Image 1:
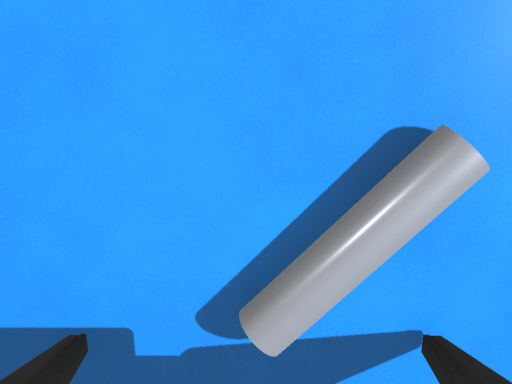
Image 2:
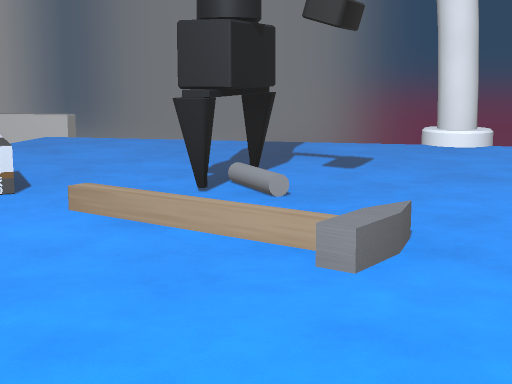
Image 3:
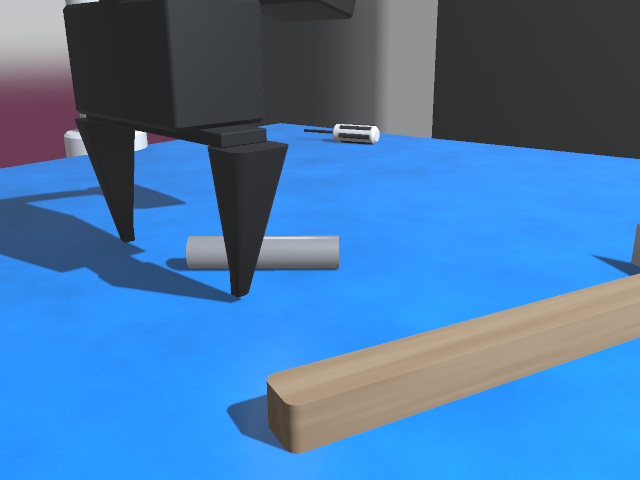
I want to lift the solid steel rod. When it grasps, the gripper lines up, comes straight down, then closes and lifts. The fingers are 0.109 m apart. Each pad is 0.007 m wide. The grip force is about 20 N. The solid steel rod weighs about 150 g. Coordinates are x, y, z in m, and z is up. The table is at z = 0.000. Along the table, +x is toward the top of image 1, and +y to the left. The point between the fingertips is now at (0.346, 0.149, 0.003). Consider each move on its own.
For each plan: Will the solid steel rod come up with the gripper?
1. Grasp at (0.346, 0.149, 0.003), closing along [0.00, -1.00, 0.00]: No
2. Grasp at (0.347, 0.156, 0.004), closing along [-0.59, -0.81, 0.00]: No
